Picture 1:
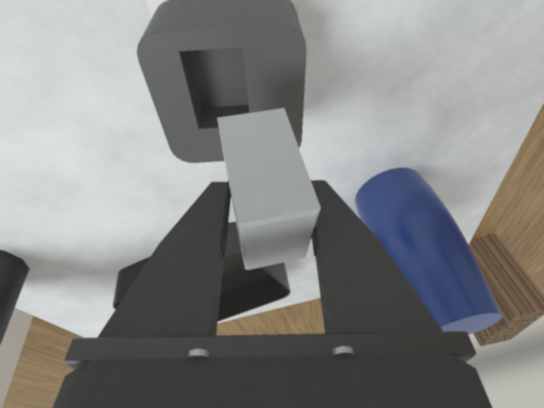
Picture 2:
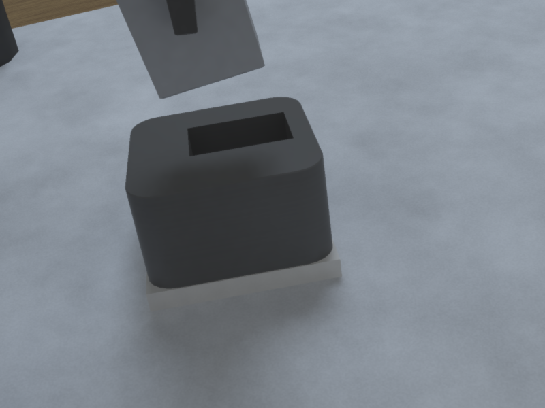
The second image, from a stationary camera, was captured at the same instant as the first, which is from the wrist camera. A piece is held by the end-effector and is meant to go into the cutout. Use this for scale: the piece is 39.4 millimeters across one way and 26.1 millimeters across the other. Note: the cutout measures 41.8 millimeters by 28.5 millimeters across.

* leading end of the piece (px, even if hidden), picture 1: (252, 145)
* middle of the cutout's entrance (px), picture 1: (218, 92)
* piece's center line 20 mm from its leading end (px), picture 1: (261, 181)
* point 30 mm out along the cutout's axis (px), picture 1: (214, 128)
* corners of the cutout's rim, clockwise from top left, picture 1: (178, 51), (242, 47), (250, 125), (198, 129)
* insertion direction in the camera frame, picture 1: [-0.06, -0.75, 0.65]
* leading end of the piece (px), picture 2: (210, 67)
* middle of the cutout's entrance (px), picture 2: (238, 133)
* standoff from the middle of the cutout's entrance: 34.8 mm
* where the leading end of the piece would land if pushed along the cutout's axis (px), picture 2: (225, 151)
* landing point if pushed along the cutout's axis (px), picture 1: (251, 102)
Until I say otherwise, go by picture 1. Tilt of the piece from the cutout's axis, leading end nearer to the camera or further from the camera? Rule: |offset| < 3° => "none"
nearer
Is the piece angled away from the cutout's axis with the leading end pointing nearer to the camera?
yes
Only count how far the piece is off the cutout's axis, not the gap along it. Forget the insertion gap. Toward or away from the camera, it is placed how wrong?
Too far away from the camera
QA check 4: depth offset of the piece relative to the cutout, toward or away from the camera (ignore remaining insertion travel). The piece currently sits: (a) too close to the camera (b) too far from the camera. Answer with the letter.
b
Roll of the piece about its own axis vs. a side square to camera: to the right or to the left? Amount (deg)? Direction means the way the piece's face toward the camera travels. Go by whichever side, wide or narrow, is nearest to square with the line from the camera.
8.2° right
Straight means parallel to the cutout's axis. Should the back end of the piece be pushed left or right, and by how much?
Left, 10.9°
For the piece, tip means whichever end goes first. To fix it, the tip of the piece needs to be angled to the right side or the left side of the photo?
It needs to be angled to the right side.
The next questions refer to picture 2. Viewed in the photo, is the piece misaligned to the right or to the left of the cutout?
Left
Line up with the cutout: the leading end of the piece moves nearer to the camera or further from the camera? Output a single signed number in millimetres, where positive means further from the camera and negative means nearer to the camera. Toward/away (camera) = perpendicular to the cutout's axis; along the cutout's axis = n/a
15.8
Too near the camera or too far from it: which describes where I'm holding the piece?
Too near the camera.
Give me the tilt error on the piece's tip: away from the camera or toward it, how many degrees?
Away from the camera, 9.8°
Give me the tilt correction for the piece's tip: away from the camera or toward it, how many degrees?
Toward the camera, 9.8°
